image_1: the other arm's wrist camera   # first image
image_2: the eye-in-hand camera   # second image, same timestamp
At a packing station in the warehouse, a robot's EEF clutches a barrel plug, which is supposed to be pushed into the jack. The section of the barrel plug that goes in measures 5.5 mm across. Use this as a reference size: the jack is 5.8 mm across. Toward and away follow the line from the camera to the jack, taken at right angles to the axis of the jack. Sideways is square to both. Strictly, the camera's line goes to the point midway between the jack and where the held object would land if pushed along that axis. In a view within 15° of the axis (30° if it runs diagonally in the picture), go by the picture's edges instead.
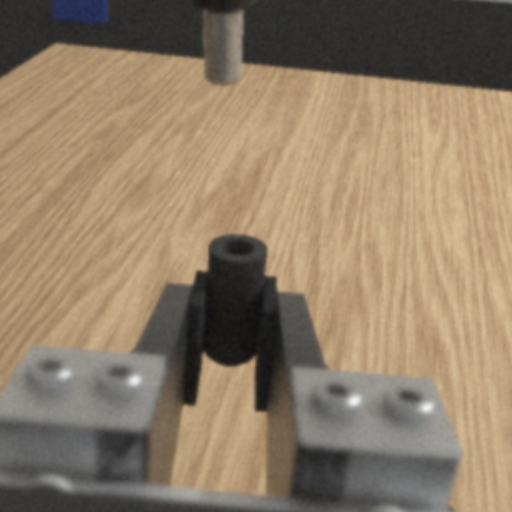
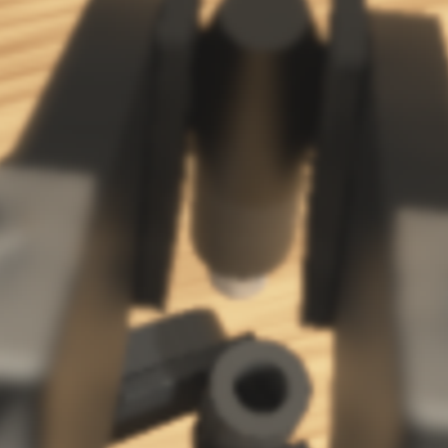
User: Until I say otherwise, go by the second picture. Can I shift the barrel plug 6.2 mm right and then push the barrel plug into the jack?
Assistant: Not yet. Tilt the barrel plug's top 4° right, pivoting on its tip. Then make that move, and push it straight in.

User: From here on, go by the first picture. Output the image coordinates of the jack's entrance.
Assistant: [238, 247]

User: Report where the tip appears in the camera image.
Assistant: [222, 81]

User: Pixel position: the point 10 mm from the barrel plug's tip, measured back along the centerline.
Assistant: [223, 9]

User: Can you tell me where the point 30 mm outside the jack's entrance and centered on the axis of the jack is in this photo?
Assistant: [253, 73]

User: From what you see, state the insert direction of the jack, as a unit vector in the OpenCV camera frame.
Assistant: [-0.04, 0.79, 0.61]

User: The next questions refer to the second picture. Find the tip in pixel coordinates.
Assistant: [237, 273]

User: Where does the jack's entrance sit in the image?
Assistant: [261, 387]

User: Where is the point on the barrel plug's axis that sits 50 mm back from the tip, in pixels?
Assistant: [263, 23]

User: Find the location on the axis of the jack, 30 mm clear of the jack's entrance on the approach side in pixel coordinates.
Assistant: [304, 298]

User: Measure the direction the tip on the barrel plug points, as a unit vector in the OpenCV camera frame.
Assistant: [0.04, 0.37, 0.93]

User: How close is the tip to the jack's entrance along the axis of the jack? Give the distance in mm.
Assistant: 29.8 mm

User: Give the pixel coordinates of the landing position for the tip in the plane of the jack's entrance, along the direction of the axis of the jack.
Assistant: [204, 365]

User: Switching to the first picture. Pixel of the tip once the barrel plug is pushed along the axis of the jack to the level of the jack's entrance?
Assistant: [211, 257]

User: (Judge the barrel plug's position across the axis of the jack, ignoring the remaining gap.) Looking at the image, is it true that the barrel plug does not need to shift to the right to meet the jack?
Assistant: No
